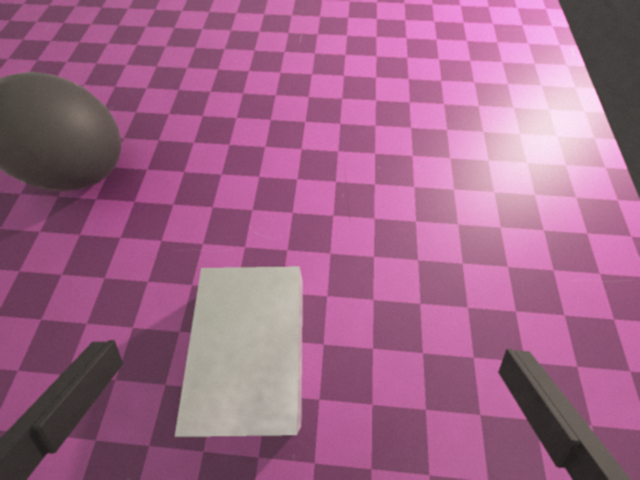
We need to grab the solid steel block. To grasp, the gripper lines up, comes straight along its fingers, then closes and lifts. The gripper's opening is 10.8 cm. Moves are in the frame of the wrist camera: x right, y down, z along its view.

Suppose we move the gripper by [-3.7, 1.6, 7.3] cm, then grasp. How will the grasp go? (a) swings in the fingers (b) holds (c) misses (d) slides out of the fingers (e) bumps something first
b

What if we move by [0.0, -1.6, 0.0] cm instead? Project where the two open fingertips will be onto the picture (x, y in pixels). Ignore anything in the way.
[120, 295] and [501, 302]

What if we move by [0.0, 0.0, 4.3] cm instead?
[185, 314] and [439, 319]

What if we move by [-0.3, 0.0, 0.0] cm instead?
[109, 351] and [490, 359]
